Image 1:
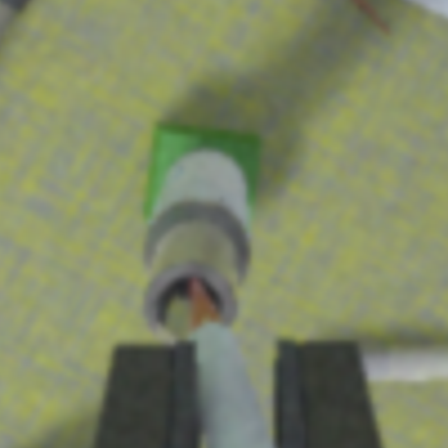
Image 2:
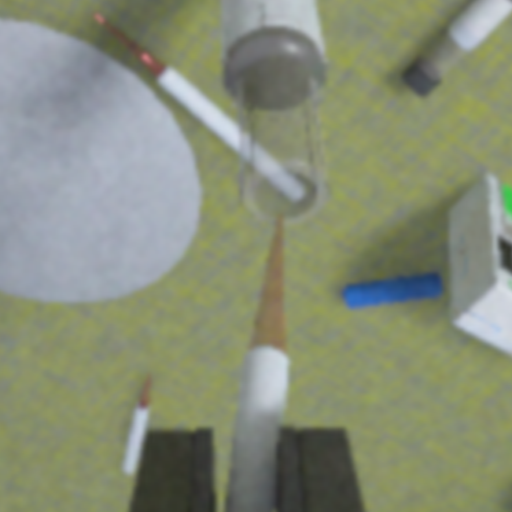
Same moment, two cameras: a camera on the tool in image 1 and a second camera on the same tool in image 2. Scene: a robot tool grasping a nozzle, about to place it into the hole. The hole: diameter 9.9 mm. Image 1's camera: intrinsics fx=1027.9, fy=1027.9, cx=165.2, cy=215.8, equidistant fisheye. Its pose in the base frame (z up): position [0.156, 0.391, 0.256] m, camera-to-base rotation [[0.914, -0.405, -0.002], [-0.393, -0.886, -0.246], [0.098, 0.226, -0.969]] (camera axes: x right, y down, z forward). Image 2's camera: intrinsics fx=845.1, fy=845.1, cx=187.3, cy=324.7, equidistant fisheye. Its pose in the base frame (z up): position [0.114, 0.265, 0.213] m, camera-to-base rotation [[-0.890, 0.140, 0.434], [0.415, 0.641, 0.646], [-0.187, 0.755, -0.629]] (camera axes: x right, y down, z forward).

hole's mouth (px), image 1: (189, 308)
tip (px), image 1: (193, 280)
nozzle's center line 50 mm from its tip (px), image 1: (232, 421)
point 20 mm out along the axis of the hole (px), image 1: (183, 354)
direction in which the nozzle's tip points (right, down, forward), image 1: [-0.05, -0.22, 0.98]
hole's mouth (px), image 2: (284, 195)
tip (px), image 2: (279, 216)
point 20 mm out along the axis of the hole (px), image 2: (292, 293)
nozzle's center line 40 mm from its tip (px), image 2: (258, 433)
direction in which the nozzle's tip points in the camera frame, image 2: [0.14, -0.77, 0.63]
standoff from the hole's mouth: 0.2 mm
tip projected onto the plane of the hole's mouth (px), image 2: (279, 215)
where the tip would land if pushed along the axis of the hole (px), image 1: (193, 280)

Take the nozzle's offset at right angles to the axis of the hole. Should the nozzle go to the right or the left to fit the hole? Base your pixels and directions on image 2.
It should go to the right.

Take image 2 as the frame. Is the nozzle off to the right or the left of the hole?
It's off to the left.

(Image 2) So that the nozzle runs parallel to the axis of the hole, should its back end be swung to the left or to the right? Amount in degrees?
right, 6.2°

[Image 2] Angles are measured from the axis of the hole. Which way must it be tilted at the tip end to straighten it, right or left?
left

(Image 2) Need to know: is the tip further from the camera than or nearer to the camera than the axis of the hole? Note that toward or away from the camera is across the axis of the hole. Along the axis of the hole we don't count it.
further

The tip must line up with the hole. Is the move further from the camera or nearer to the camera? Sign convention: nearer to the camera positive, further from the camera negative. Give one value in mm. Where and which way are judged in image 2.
+4.2

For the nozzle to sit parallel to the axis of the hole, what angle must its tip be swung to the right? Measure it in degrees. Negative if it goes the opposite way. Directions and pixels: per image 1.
+6.3

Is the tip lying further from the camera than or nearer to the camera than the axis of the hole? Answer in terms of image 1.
nearer

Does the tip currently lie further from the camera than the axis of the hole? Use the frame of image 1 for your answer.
no
